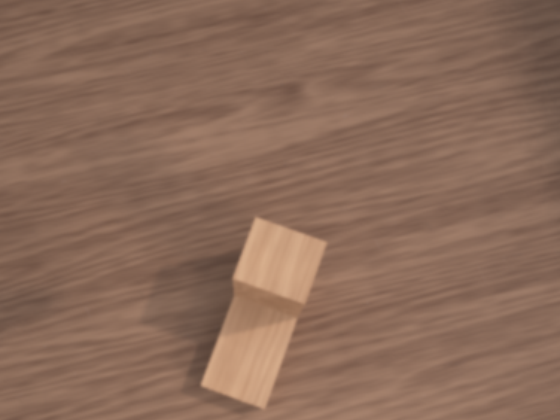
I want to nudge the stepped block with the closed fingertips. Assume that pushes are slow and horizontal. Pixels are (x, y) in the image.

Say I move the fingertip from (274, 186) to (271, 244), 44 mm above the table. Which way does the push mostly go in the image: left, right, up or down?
down

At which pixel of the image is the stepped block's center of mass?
(269, 296)

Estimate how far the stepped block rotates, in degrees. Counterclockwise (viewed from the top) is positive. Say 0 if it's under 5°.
0
